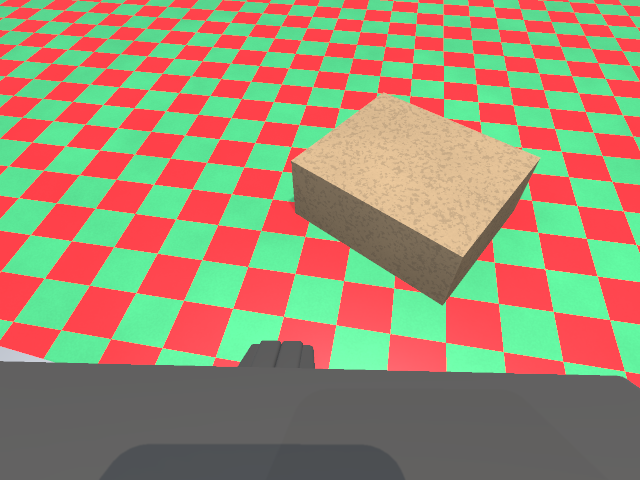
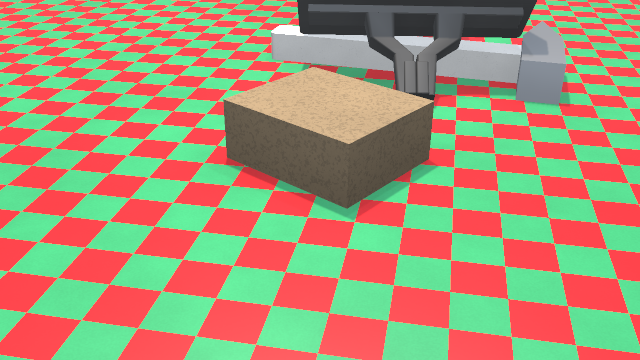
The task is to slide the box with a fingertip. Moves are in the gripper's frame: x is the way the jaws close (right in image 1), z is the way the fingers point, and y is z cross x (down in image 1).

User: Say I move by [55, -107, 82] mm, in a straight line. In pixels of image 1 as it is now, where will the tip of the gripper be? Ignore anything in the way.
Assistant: [414, 79]

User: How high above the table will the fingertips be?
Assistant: 32 mm

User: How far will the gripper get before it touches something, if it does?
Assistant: About 51 mm
